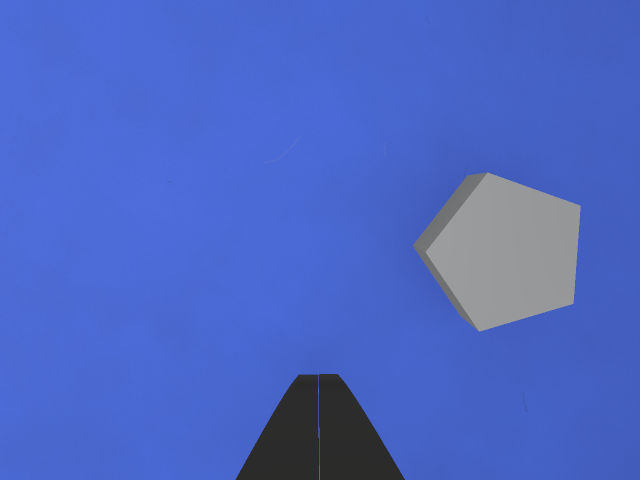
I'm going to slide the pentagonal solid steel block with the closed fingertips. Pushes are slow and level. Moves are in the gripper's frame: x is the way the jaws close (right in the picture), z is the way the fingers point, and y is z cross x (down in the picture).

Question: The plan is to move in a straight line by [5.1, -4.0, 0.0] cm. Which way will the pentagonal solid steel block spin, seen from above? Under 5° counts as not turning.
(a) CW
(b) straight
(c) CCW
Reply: b

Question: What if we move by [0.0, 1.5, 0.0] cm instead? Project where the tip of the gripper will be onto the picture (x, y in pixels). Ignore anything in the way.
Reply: [318, 425]
